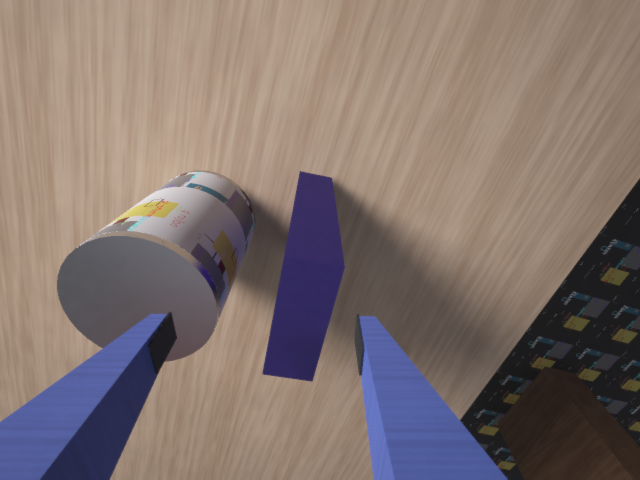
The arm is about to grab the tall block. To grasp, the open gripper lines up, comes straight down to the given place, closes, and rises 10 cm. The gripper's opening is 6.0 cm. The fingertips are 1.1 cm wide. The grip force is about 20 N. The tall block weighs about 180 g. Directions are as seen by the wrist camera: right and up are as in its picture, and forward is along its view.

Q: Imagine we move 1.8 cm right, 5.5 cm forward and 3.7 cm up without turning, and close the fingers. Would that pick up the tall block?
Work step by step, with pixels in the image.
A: Open fingertips: (258, 221) and (379, 223)
Their height above the table: 8.6 cm
Way in: clear.
The fingers overlap it by 4.1 cm from their tips.
Width at the pads: 2.4 cm
Once gripped, the pads press on it about 5° from head-on.
Weight: about 180 g
Center of mass: (304, 254), 3.1 cm horizontally from the middle of where it's gripped
The pads can hold that.
Answer: Yes
